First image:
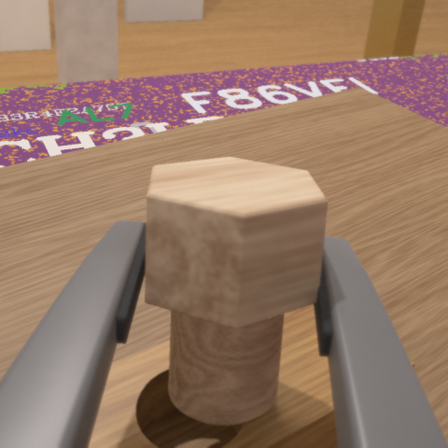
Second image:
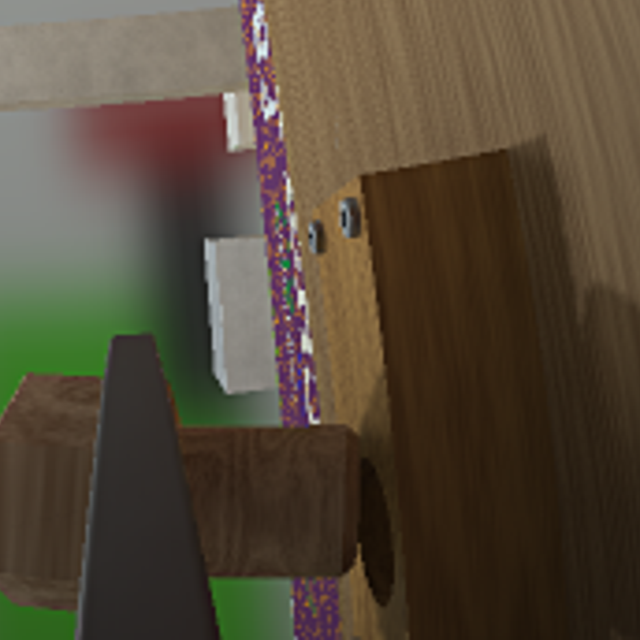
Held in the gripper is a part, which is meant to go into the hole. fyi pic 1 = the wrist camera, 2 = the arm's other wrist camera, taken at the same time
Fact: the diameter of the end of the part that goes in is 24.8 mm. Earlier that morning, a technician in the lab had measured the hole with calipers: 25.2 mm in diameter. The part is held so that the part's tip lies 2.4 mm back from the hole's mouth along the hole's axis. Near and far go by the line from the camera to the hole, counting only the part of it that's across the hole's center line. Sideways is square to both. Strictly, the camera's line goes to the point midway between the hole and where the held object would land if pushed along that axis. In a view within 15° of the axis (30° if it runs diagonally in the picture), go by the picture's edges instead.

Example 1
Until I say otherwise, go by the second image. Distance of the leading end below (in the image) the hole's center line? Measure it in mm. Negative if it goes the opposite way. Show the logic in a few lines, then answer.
Leading end at (357, 499), hole at (372, 532)
Gap along the axis ≈ 2.4 mm
Pushed straight in, it lands at (373, 496)
Its miss has a component of 35.0 px toward the top of the picture
Scale that way ≈ 6.1 px/mm
Offset = 35.0 / 6.1 = 5.7 mm
Final answer: -5.7
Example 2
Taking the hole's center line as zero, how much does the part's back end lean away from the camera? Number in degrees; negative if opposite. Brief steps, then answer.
If it were straight, the part would be seen about 79° from end-on
It's seen about 89° from end-on
Its back end leans 89 - 79 = 10° further from the camera, so its leading end points nearer to the camera
Final answer: 10
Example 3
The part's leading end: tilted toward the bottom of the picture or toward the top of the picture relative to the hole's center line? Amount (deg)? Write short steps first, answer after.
Leading end at (357, 499)
50 mm back along its center line: (26, 491)
If it were straight, that would be at (12, 533)
The difference has a component of 43.4 px toward the top of the picture
At about 6.06 px/mm, that's 43.4 / 6.06 = 7.2 mm
Its back end leans asin(7.2 / 50) = 8° that way, so its leading end points toward the bottom of the picture
Final answer: 8° down
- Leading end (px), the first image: (223, 395)
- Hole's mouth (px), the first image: (192, 406)
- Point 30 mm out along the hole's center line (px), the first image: (198, 305)
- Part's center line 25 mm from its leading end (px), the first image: (228, 296)
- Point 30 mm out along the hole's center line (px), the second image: (171, 560)
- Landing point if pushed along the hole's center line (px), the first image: (222, 402)
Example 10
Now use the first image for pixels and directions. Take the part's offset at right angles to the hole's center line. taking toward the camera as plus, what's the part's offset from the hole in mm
-1.5 mm
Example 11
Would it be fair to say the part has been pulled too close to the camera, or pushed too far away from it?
pushed
